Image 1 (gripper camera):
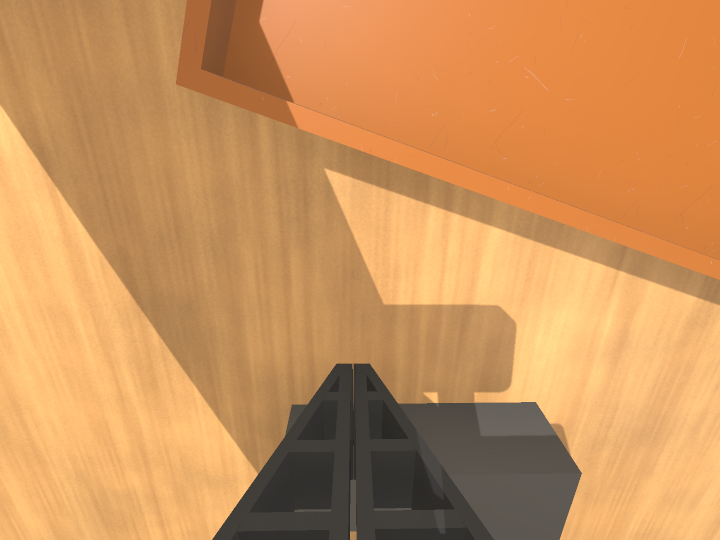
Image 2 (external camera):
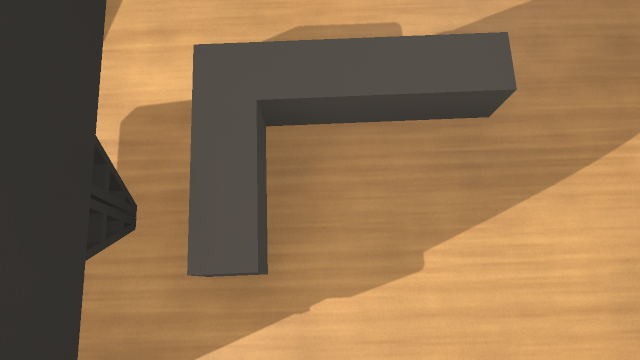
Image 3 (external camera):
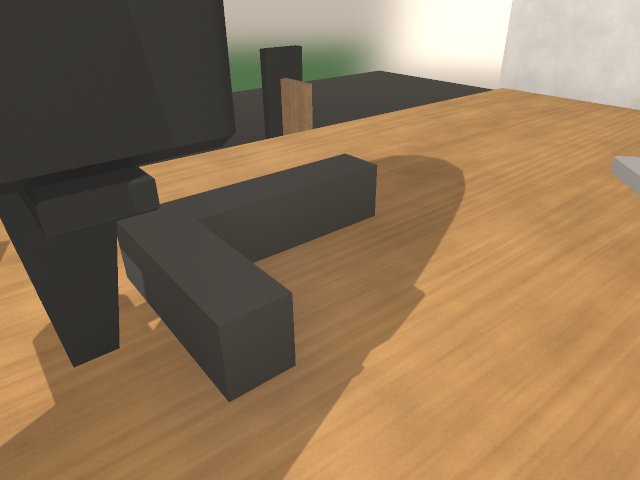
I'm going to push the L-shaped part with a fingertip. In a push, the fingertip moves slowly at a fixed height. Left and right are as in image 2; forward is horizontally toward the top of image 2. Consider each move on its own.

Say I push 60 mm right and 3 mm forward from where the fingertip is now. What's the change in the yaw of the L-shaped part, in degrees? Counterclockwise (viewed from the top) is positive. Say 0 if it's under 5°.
14

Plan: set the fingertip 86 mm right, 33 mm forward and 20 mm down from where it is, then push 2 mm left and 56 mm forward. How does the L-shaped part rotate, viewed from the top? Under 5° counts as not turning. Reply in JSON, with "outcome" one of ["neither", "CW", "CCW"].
{"outcome": "neither"}

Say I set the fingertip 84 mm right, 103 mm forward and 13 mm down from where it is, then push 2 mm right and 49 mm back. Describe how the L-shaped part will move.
It slides along with almost no turn.

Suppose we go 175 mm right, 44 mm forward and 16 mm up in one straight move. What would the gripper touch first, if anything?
The L-shaped part

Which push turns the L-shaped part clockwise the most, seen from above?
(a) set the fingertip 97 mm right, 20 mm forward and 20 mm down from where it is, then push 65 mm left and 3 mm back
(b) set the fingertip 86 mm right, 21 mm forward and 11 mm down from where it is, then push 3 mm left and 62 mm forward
(a)

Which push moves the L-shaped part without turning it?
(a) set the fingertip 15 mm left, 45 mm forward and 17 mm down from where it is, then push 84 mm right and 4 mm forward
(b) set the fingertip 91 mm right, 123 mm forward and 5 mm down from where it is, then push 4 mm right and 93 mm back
(a)

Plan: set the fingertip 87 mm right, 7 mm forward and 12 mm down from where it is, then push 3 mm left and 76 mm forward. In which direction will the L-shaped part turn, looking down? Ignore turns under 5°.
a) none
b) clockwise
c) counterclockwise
a

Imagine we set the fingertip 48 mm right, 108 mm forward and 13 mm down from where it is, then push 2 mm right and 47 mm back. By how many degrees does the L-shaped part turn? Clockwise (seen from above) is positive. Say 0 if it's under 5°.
-18

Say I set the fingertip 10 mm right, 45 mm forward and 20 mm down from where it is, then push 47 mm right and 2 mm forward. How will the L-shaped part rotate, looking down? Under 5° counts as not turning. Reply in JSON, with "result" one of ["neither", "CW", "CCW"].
{"result": "neither"}

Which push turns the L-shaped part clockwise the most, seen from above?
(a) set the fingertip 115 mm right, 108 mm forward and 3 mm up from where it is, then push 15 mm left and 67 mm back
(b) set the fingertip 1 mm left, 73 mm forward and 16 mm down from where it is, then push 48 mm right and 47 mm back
(a)
